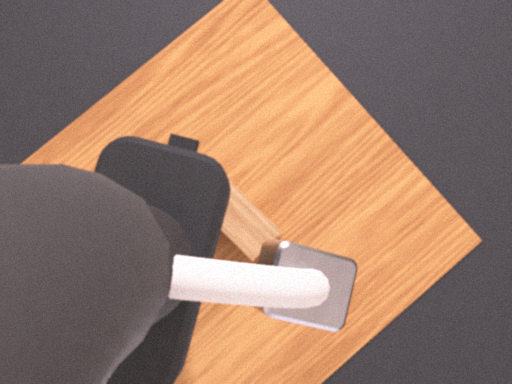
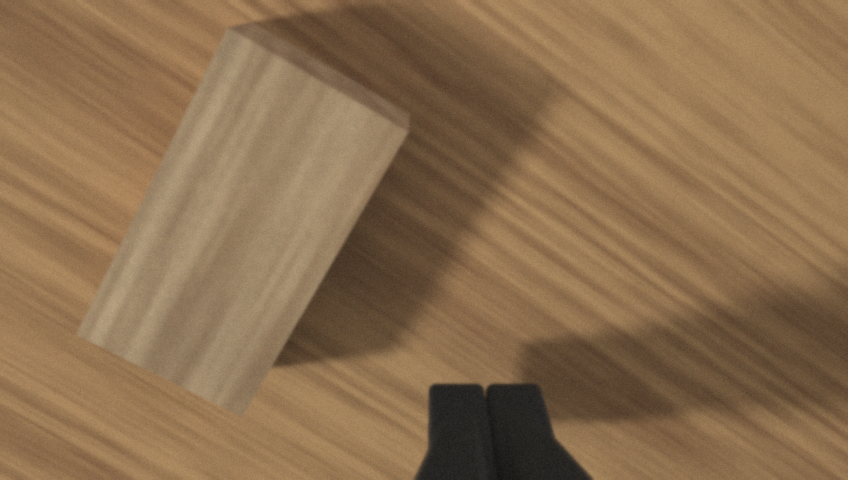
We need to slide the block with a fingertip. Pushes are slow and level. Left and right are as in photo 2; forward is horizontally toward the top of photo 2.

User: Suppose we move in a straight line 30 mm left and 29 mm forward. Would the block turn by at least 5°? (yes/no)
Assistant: no

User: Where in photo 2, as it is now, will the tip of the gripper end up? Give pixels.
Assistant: (277, 246)
